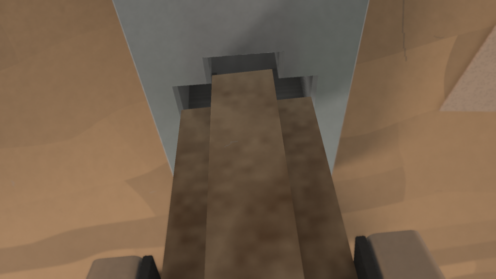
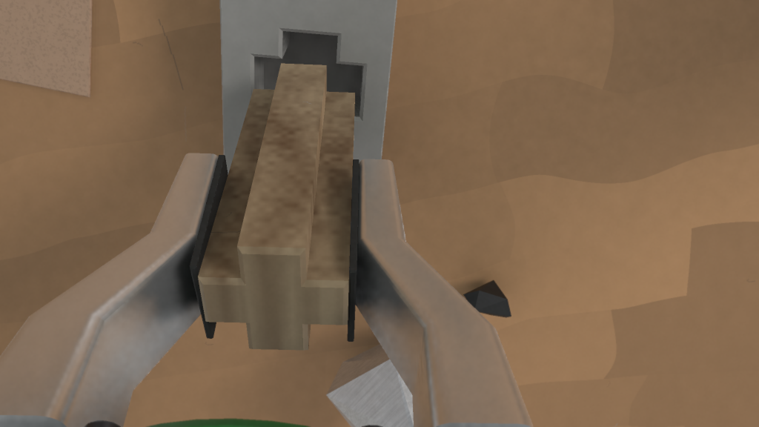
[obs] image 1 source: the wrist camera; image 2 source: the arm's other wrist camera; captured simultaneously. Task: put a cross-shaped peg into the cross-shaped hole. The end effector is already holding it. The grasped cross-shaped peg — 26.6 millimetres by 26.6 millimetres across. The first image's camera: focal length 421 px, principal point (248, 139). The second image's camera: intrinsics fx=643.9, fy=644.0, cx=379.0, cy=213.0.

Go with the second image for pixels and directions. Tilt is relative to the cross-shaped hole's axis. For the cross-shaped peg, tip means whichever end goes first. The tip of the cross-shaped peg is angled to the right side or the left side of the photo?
It is angled to the left side.

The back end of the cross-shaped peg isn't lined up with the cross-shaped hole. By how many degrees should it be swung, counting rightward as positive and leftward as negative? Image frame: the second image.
-2.9°

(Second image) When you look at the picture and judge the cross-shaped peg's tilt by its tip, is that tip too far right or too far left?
The tip is too far left.

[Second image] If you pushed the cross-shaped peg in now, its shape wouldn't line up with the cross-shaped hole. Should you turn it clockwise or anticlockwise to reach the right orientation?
Turn it clockwise.

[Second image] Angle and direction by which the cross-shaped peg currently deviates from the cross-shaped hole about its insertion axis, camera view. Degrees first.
2.5° counterclockwise

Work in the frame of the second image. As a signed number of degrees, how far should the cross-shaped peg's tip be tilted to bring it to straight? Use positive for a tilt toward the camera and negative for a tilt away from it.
-10.1°

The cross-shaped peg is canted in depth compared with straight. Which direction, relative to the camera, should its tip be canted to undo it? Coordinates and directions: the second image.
Away from the camera

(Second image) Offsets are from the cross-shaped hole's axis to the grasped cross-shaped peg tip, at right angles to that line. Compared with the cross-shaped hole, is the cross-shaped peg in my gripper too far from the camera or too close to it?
It's too far from the camera.
